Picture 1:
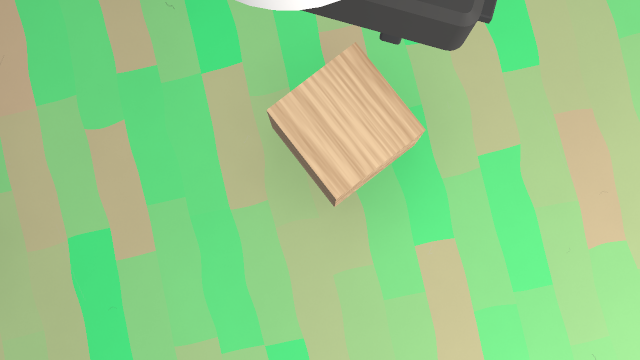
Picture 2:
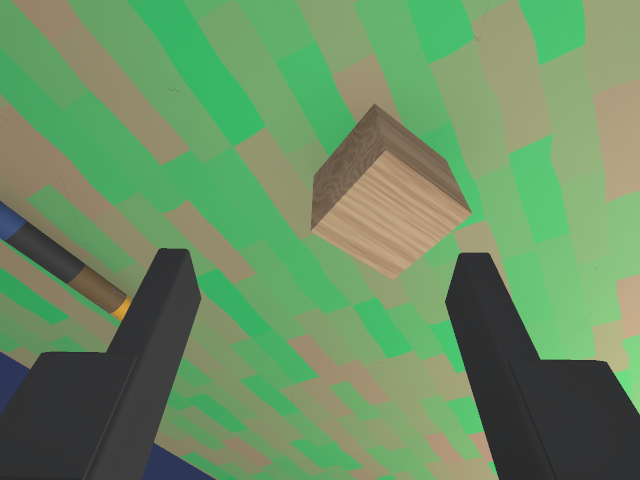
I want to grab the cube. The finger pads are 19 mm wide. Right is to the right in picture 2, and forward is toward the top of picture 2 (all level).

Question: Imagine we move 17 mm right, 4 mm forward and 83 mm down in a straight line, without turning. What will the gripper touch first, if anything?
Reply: Nothing
